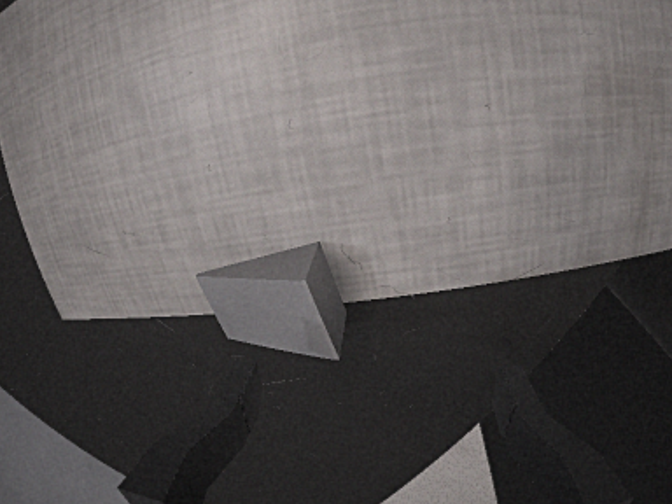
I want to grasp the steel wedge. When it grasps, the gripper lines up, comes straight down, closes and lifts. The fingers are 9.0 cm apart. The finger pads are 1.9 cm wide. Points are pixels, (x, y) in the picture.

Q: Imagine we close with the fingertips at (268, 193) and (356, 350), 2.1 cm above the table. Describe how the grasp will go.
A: It's held firmly, and lifts cleanly.
